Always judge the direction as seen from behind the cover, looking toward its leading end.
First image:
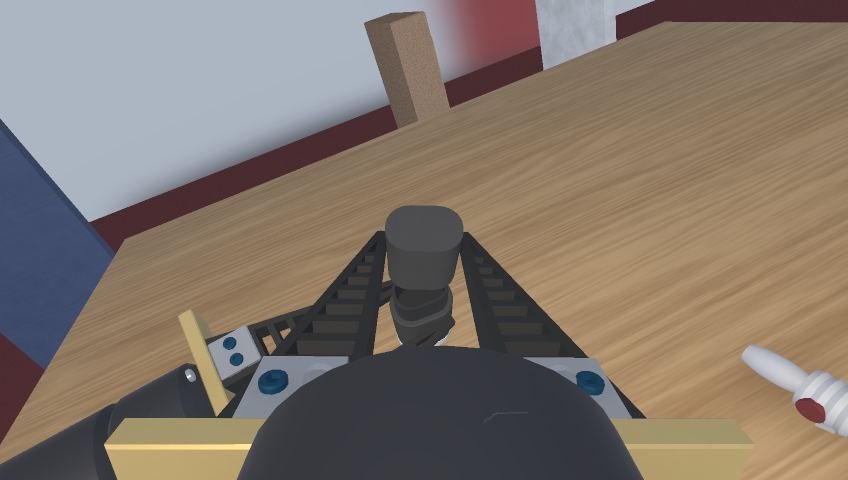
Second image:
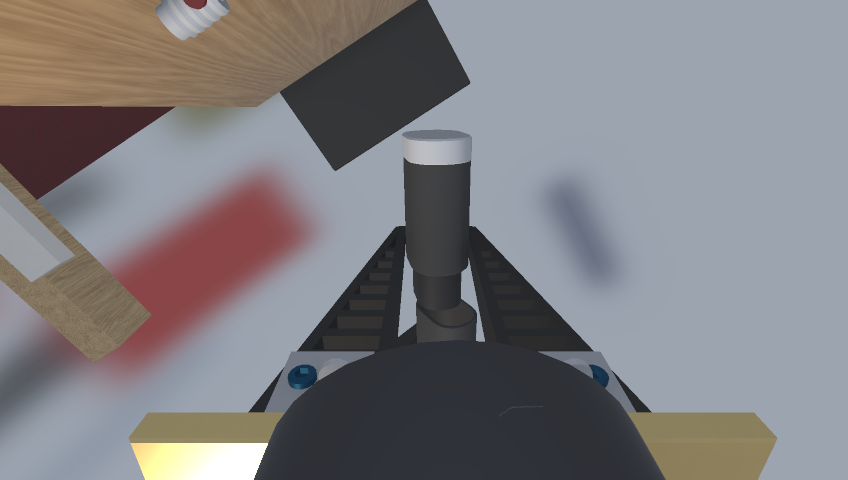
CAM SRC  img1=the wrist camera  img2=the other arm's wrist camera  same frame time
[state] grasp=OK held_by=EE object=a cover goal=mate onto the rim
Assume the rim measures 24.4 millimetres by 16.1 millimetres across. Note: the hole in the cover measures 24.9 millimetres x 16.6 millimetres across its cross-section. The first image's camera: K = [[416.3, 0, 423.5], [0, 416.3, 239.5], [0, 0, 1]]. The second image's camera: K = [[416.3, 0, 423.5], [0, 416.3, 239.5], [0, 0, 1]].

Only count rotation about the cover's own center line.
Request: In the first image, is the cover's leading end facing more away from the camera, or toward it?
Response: away
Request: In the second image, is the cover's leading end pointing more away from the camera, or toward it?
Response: toward
